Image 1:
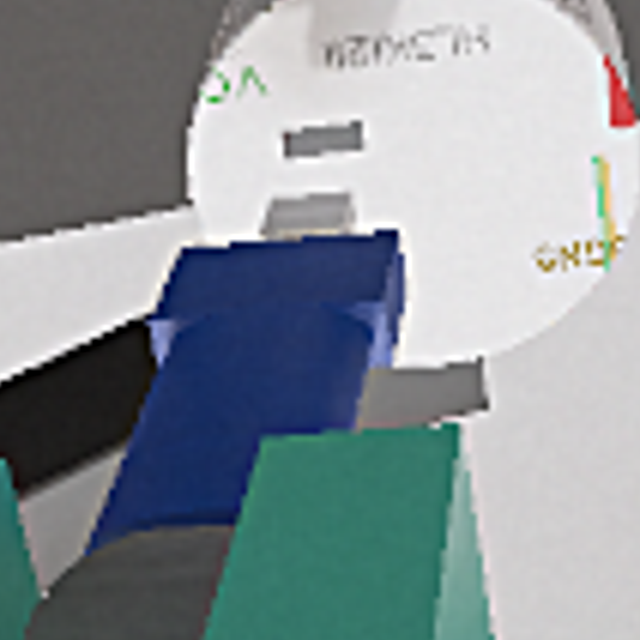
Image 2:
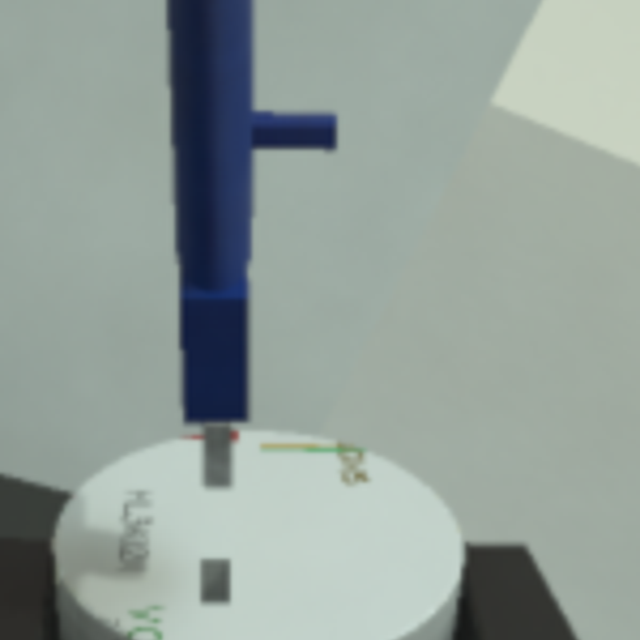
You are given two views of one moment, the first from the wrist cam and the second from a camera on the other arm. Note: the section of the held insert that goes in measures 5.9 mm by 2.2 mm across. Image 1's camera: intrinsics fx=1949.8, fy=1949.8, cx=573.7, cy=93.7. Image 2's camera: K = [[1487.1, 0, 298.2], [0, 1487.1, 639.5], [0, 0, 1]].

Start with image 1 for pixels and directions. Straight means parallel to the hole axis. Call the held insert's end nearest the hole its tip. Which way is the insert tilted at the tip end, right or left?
Right
